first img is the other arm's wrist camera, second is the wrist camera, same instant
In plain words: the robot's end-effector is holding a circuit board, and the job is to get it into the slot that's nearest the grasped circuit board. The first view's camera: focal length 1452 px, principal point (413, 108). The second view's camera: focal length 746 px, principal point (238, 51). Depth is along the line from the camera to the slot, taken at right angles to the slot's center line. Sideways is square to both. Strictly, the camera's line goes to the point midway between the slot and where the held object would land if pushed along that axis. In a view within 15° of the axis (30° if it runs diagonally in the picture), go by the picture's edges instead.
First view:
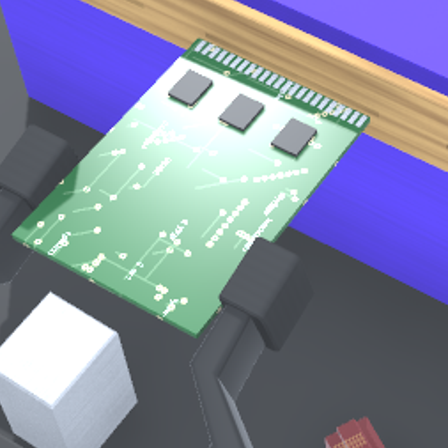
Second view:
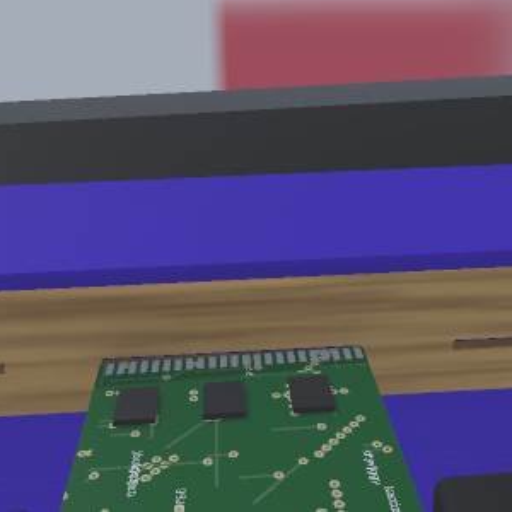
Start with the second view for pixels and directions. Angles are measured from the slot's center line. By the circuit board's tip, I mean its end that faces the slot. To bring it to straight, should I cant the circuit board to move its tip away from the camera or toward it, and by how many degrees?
Tip toward the camera, 3°
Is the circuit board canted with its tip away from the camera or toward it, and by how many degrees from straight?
Tip away from the camera, 3°
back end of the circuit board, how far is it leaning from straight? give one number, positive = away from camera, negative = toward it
-3°
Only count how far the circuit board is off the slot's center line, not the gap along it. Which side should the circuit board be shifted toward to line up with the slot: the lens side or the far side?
the far side
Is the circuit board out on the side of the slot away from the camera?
No
